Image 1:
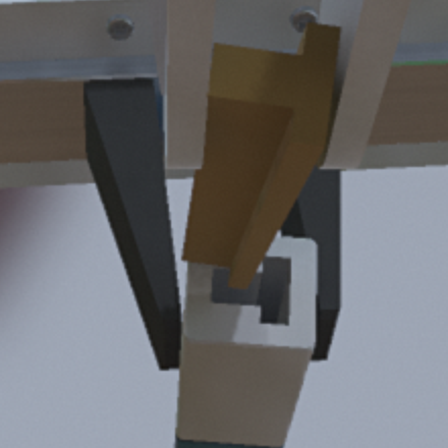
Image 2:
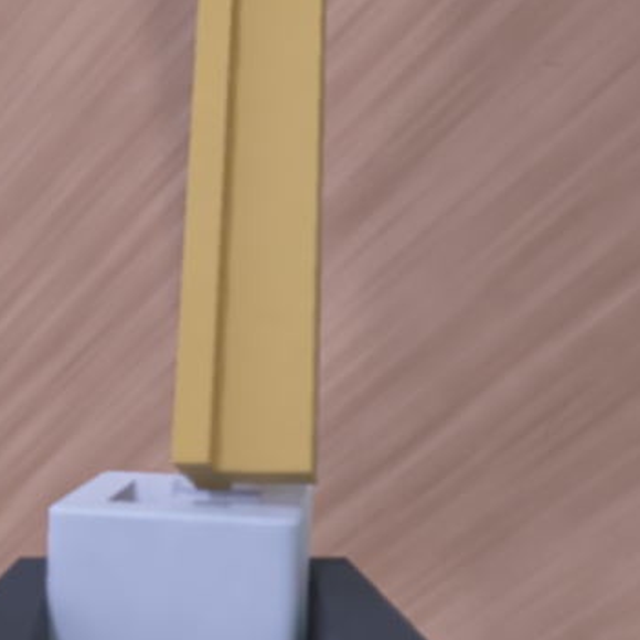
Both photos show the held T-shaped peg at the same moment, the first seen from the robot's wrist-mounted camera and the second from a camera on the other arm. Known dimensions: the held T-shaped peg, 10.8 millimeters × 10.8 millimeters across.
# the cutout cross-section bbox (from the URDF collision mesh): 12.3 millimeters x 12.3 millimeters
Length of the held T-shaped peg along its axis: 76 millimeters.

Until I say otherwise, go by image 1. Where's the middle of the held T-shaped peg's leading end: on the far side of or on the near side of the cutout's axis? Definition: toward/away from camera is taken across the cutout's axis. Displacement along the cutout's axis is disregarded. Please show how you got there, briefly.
Image 1: leading end at [217, 250], cutout at [251, 288]
Image 2: leading end at [248, 477], cutout at [189, 493]
Let g be the gap along the axis, d the offset away from image 1's camera, and s the offset to the right in image 1
s ≈ -6.0 mm
In image 1 it looks 4.9 mm out along the axis: 0.52 g + 0.85 d + 0.03 s = 4.9
In image 2 it looks 1.4 mm out along the axis: 0.99 g - 0.16 d + 0.04 s = 1.4
Solving: g = 2.4 mm, d = 4.5 mm
Answer: far side
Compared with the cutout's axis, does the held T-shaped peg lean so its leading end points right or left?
left
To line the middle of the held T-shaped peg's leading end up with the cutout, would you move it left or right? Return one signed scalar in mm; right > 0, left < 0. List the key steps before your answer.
Leading end at [217, 250], cutout at [251, 288]
Gap along the axis ≈ 2.4 mm
Pushed straight in, it lands at [216, 259]
Its miss has a component of 38.3 px left
Scale that way ≈ 6.36 px/mm
Offset = 38.3 / 6.36 = 6.0 mm
Answer: 6.0
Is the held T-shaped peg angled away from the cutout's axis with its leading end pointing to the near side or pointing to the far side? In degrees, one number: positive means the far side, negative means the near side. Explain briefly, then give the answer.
If it were straight, the held T-shaped peg would be seen about 33° from end-on
It's seen about 12° from end-on
Its rear end leans 33 - 12 = 21° to the near side, so its leading end points to the far side
Answer: 21
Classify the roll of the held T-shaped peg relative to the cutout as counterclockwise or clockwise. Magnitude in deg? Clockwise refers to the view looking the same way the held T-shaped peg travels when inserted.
4 degrees clockwise
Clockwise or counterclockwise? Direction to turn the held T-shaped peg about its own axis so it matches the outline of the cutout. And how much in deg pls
4 degrees counterclockwise
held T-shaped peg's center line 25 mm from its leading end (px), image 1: [229, 213]
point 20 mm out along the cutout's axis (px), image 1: [263, 214]
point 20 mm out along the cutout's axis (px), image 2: [195, 264]
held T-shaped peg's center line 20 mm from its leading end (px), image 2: [257, 255]
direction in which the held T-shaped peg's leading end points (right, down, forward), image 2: [-0.06, 0.94, -0.34]
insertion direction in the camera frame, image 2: [-0.02, 1.00, 0.03]
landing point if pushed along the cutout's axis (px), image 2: [248, 506]
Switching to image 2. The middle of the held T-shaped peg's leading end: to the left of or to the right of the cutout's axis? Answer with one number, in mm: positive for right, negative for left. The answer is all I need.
5.0
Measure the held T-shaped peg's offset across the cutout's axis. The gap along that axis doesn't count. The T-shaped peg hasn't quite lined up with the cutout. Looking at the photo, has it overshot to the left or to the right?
It has overshot to the right.
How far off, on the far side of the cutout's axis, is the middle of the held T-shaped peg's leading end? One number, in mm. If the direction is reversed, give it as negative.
-5.6
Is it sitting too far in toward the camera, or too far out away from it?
Too far in toward the camera
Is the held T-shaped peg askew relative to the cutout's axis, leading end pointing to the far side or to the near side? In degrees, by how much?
21 degrees to the near side
